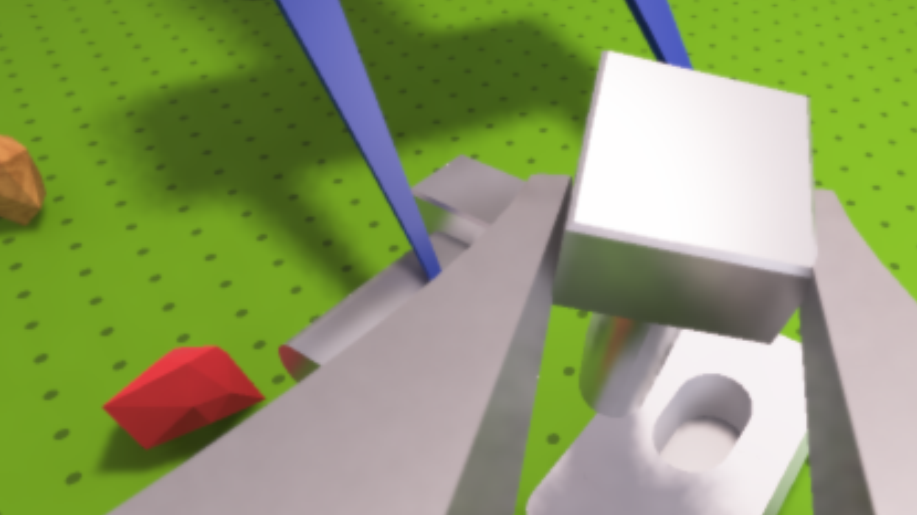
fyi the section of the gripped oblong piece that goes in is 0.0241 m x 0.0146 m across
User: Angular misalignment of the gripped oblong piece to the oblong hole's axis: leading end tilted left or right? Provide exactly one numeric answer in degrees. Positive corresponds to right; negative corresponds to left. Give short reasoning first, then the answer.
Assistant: Leading end at (617, 360)
50 mm back along its center line: (672, 227)
If it were straight, that would be at (618, 162)
The difference has a component of 59.5 px right
At about 6.03 px/mm, that's 59.5 / 6.03 = 9.9 mm
Its top leans asin(9.9 / 50) = 11° that way, so its leading end points left
Answer: -11
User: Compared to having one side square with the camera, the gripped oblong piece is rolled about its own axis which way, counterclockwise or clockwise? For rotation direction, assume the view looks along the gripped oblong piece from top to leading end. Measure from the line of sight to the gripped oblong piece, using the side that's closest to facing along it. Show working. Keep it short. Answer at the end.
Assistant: Across its leading end, its midline runs from (582, 354) to (651, 366)
Square to the camera, that would run from (585, 346) to (649, 374)
So it's rolled about 14° counterclockwise
Answer: counterclockwise
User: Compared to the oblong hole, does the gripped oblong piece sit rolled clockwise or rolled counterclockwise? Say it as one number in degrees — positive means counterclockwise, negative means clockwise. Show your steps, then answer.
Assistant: Across its leading end, its midline runs from (582, 354) to (651, 366)
Matched to the oblong hole, that would run from (589, 339) to (646, 381)
So it's rolled about 28° counterclockwise
Answer: 28
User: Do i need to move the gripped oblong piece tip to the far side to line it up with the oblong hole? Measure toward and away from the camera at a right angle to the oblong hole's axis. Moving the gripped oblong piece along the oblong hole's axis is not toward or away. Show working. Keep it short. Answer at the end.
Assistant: Leading end at (617, 360), oblong hole at (703, 419)
Gap along the axis ≈ 19.8 mm
Pushed straight in, it lands at (617, 421)
Its miss has a component of 6.0 px to the near side
Scale that way ≈ 3.8 px/mm
Offset = 6.0 / 3.8 = 1.6 mm
Answer: yes
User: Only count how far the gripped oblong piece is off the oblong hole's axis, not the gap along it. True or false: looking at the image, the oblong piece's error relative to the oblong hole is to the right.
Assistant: False
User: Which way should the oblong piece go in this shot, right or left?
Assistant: It should go right.
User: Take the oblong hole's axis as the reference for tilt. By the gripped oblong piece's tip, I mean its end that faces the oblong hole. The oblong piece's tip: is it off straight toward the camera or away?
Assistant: Away, by 16°.
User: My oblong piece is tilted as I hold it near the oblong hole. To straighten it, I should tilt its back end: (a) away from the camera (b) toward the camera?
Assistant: a
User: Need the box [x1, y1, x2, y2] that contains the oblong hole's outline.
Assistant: [652, 373, 752, 471]
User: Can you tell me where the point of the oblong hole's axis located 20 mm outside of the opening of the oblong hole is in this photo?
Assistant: (709, 358)
